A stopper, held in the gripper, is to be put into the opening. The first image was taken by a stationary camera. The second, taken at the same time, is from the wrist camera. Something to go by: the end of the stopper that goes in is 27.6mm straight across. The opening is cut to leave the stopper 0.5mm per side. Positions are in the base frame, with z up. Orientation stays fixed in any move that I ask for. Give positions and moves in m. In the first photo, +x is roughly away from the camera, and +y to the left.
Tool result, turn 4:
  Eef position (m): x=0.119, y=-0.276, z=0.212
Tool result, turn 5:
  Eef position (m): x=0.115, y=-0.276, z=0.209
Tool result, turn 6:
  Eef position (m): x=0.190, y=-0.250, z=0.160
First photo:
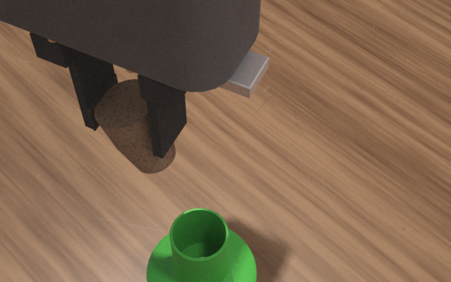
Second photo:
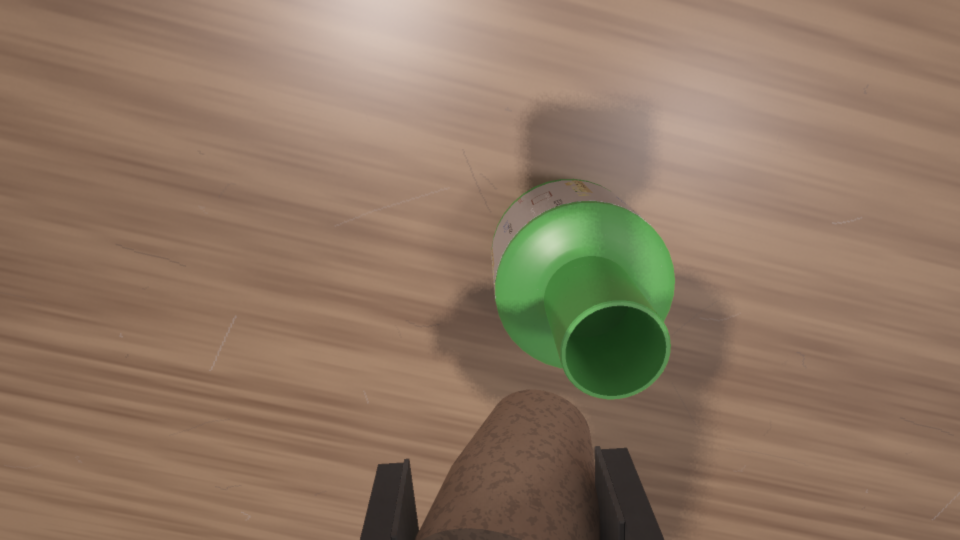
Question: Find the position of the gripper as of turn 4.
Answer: x=0.119, y=-0.276, z=0.212
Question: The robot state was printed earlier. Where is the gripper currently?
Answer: x=0.190, y=-0.250, z=0.160
